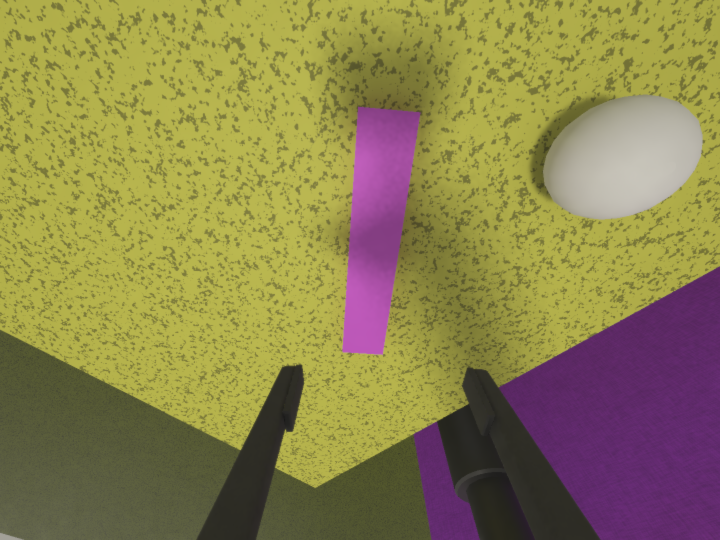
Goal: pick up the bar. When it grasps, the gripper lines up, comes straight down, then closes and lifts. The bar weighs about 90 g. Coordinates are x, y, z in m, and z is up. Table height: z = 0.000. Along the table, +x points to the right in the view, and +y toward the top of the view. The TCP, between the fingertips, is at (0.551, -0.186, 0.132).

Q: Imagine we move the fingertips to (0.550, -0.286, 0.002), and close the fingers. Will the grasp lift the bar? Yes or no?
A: Yes

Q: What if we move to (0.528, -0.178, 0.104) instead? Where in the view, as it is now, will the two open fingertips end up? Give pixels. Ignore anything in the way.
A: (262, 312) and (395, 315)

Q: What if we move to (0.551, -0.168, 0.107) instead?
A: (310, 297) and (451, 300)

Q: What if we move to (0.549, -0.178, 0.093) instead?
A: (312, 299) and (435, 301)

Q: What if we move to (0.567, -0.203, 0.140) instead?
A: (343, 420) and (503, 423)

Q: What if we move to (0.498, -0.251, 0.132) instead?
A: (207, 467) and (331, 469)

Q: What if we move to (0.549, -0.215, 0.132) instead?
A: (304, 421) and (447, 423)

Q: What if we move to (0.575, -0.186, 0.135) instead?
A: (366, 379) and (531, 382)

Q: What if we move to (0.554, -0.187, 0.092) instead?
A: (323, 312) and (442, 314)
